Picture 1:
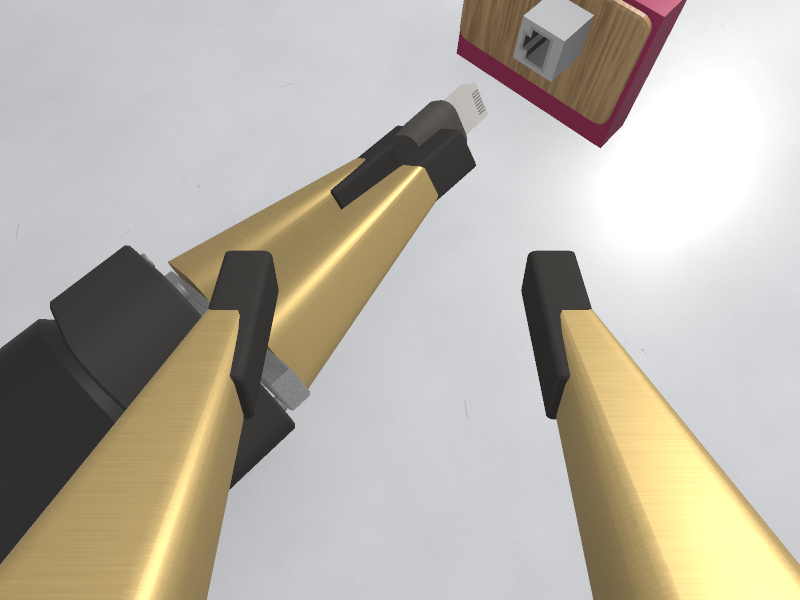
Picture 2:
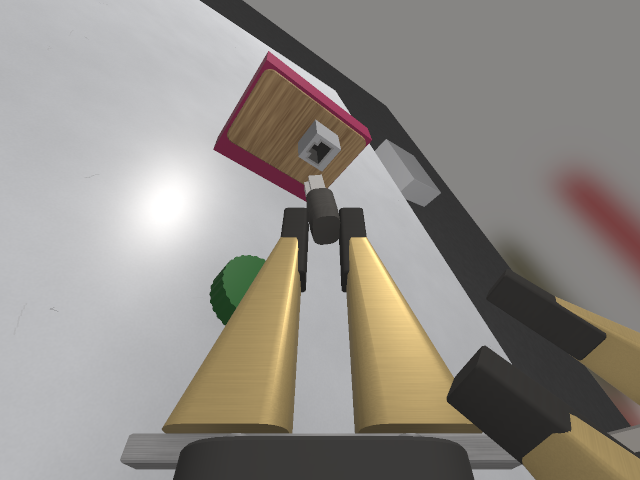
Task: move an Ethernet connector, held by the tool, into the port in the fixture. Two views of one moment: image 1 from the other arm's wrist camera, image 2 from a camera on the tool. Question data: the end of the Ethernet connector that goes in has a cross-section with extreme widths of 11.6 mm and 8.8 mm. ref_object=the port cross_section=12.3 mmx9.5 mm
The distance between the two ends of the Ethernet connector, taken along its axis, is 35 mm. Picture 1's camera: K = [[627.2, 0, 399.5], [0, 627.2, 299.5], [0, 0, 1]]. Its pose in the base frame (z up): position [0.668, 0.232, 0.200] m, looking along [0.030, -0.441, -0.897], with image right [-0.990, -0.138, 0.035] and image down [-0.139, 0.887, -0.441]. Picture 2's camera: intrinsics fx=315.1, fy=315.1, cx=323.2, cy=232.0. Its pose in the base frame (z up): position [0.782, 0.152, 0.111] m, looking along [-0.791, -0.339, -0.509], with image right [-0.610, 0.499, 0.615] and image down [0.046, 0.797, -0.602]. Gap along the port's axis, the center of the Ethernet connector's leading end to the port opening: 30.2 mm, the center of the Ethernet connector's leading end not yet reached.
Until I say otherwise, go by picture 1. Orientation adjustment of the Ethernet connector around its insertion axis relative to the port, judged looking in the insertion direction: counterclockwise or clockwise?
clockwise

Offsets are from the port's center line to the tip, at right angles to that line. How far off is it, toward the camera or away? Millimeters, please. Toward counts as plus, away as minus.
-3.9 mm

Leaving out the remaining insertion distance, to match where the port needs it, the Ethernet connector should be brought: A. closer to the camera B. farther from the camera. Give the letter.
A

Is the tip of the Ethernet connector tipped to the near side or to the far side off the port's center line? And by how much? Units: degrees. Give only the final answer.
far side, 5 deg

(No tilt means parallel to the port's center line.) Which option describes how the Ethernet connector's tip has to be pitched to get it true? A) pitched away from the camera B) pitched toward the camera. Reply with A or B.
B
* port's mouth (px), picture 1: x=537, y=49
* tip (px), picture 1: x=474, y=99
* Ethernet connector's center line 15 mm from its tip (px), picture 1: x=448, y=123
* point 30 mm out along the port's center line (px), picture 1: x=483, y=97
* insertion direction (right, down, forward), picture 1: [0.67, -0.66, 0.35]
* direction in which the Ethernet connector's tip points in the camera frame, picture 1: [0.62, -0.66, 0.42]
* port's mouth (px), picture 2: x=319, y=153
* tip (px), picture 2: x=315, y=184
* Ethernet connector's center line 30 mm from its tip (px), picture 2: x=324, y=223
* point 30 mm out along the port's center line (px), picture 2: x=323, y=183
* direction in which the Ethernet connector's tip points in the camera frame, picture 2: [-0.16, -0.66, 0.73]
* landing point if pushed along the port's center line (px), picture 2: x=312, y=154
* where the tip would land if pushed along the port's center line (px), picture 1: x=529, y=52

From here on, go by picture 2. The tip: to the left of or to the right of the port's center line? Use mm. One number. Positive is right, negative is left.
-4.1

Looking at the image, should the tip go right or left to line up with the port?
right
